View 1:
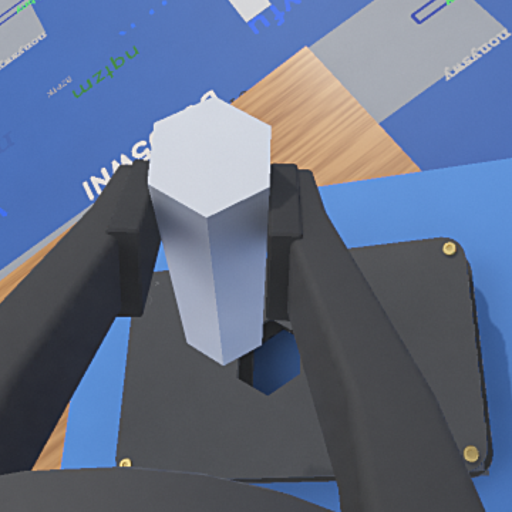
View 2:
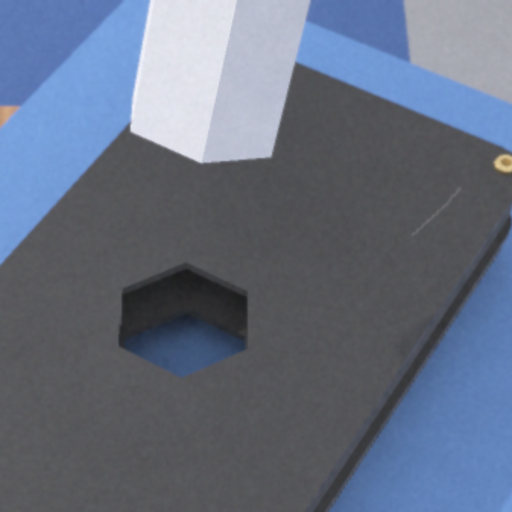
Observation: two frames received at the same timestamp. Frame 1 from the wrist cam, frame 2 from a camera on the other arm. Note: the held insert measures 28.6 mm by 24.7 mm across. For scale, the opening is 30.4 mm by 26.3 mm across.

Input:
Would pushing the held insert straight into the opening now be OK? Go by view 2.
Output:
No. Swing the held insert's tail end 11° to the left and 19° toward the viewer, pivoting on its tip. Move the held insert 3.4 mm to the left and 2.4 mm toward the viewer. Then slide it straight in.
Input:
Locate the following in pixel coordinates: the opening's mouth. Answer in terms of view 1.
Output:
x=268, y=356
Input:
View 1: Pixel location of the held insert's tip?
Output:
x=225, y=322
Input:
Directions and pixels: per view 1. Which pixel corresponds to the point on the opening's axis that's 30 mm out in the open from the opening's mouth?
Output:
x=239, y=335
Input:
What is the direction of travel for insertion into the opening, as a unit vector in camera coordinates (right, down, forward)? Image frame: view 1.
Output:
[0.35, 0.48, 0.80]
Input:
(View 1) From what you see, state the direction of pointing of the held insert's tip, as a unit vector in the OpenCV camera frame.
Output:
[-0.02, 0.51, 0.86]
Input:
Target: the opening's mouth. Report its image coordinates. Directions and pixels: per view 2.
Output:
x=183, y=318
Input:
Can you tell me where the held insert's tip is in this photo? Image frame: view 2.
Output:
x=200, y=126
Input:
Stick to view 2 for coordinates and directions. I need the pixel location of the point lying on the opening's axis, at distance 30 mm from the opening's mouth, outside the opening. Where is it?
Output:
x=182, y=218
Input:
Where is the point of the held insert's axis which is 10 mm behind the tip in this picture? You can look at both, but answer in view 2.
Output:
x=212, y=73
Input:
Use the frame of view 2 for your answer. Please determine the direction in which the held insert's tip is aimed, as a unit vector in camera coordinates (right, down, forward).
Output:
[-0.19, 0.77, 0.60]
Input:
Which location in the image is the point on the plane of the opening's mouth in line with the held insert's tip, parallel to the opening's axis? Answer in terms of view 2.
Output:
x=200, y=309
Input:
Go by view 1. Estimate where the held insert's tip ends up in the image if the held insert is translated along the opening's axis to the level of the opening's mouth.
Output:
x=277, y=359
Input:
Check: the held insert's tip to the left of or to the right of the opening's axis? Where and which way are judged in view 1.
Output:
Right
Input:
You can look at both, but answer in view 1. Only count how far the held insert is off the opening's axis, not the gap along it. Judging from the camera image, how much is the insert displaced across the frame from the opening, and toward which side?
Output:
3.8 mm toward the right
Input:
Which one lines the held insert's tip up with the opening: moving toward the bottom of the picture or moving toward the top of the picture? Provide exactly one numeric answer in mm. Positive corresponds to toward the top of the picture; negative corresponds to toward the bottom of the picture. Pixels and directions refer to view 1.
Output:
1.7
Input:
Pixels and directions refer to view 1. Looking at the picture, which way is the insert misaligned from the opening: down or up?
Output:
Down
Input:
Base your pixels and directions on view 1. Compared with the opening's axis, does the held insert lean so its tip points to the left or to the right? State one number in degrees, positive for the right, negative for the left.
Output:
-22
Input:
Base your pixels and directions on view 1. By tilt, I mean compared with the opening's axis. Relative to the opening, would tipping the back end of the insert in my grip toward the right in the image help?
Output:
No
